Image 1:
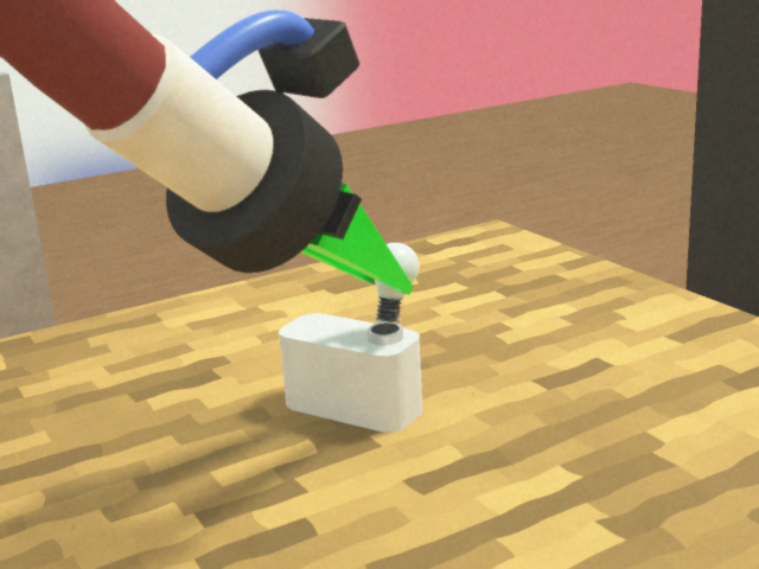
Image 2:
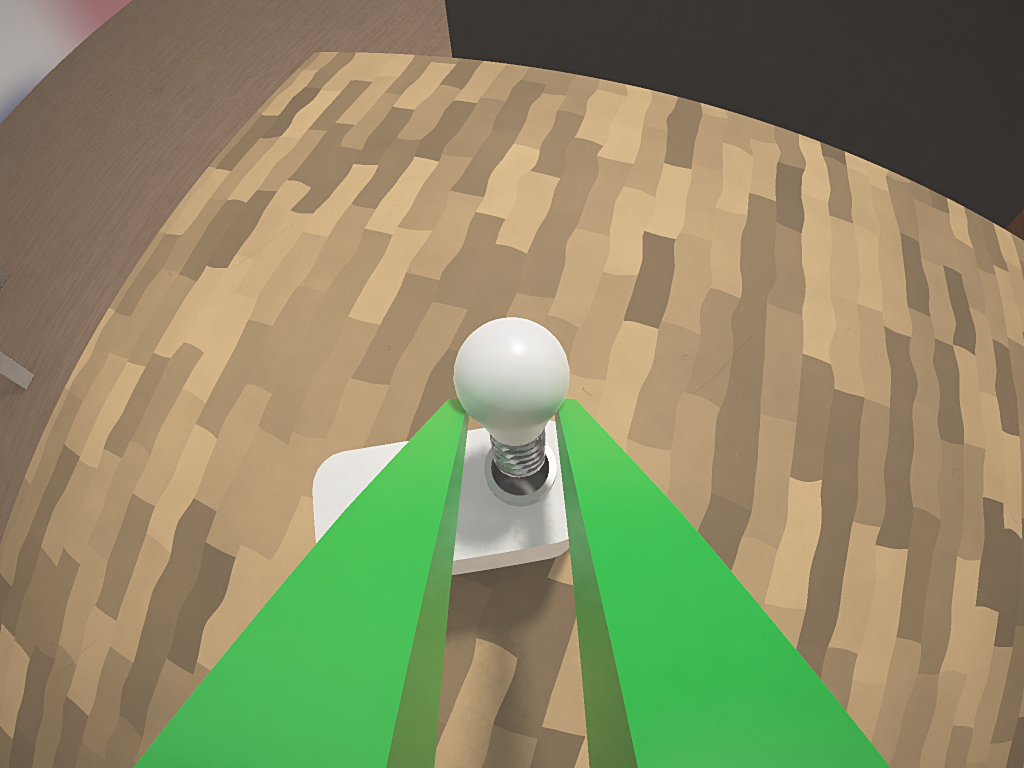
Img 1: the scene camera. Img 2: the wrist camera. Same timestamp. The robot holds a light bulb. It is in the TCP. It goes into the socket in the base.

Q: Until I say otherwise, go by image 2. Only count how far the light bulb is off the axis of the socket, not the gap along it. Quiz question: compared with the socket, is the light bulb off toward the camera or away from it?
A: Away from it
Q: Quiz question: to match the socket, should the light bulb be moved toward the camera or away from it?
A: Toward it
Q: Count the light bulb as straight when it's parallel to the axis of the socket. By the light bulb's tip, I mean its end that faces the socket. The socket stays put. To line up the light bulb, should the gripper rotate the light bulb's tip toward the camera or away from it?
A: Rotate the tip 21° away from the camera.
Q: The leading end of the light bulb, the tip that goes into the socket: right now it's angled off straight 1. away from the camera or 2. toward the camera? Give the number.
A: 2
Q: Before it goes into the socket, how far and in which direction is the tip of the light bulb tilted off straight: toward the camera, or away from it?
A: 21° toward the camera
